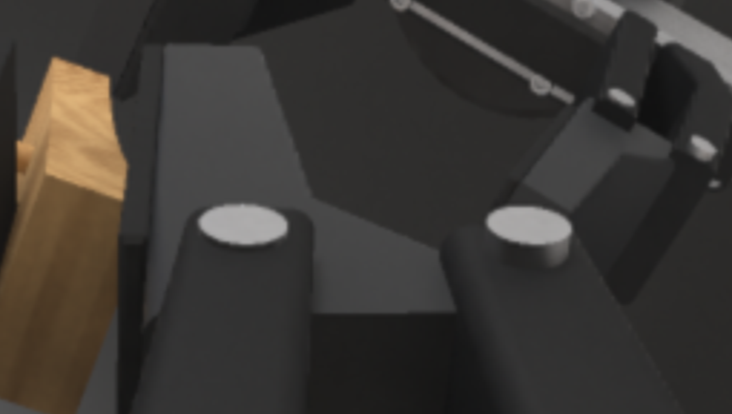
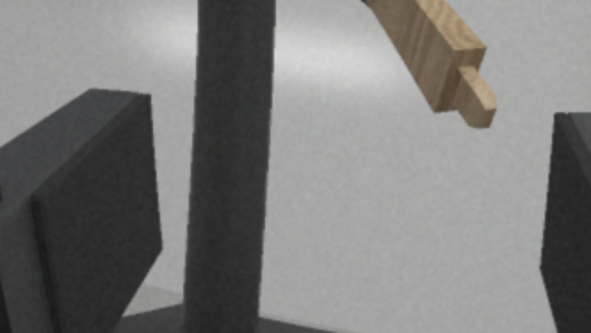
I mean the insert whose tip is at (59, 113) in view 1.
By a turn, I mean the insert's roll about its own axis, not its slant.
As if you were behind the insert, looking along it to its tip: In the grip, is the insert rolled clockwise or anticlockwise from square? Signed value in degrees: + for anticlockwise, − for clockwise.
-18

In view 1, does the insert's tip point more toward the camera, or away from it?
away
